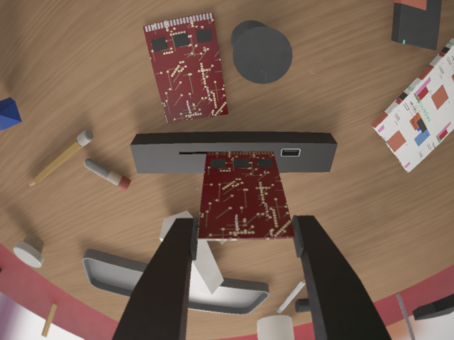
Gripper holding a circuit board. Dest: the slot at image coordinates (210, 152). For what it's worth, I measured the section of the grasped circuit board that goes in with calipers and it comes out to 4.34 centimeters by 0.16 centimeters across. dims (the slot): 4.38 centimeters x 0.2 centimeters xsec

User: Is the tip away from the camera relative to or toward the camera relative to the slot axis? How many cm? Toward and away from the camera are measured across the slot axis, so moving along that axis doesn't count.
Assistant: Toward, 0.52 cm
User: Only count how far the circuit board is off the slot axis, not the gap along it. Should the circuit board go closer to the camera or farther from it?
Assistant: Farther
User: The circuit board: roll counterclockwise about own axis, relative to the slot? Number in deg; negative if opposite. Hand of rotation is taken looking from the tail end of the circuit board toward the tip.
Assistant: 0
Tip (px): x=240, y=152
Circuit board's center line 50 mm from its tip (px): x=244, y=208
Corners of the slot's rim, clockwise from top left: x=178, y=152, x=242, y=151, x=242, y=153, x=179, y=154
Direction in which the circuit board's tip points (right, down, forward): [0.00, -0.61, 0.80]
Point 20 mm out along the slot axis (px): x=208, y=170
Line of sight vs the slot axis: 33 degrees
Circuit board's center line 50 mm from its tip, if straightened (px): x=244, y=208
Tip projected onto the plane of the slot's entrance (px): x=239, y=146
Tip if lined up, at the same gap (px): x=210, y=158
